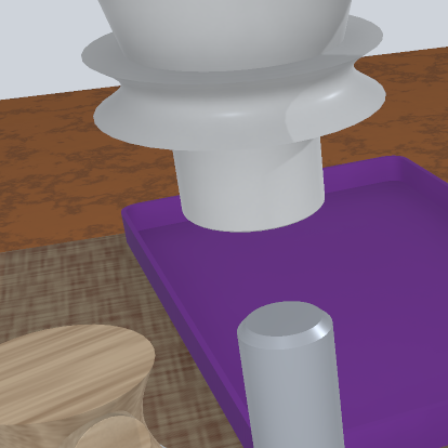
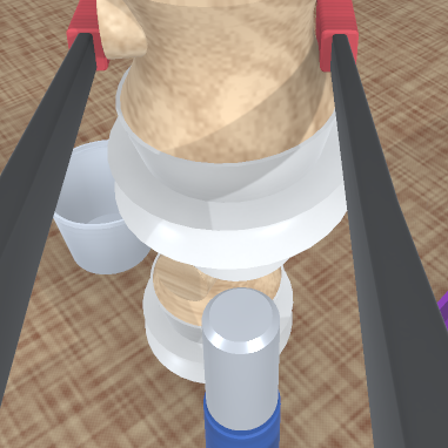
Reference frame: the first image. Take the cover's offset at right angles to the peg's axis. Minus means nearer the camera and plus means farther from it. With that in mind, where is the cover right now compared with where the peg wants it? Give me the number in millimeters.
+1.9 mm
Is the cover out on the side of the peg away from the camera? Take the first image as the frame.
Yes
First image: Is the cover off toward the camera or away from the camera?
away from the camera
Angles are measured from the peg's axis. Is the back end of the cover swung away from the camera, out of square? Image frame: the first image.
No
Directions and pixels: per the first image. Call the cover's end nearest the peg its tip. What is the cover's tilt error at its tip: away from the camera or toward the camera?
The tip is off by 3° away from the camera.
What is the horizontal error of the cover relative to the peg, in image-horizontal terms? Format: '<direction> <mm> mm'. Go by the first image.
left 3.2 mm
